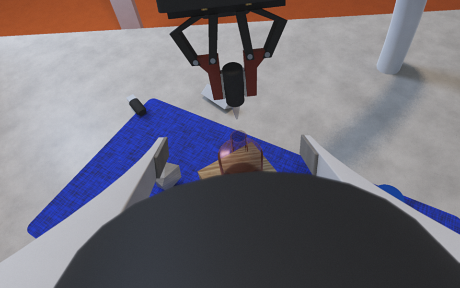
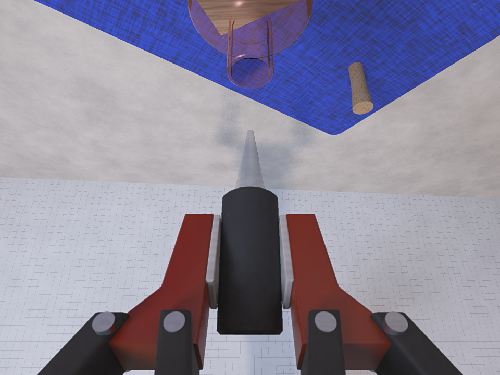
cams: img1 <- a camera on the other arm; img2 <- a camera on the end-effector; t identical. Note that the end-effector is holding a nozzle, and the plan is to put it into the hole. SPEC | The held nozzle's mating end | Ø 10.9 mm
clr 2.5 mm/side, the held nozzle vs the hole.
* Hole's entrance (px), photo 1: (238, 136)
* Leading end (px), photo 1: (236, 118)
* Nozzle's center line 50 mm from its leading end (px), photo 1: (233, 82)
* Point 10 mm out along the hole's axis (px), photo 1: (238, 130)
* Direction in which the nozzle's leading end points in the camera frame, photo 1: [0.08, 0.59, 0.80]
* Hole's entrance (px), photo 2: (250, 73)
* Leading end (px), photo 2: (250, 131)
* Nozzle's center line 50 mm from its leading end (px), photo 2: (249, 272)
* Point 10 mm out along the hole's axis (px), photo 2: (250, 92)
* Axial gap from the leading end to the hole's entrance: 28.6 mm
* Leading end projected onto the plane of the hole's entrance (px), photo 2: (250, 71)
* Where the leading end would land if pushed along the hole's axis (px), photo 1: (238, 135)
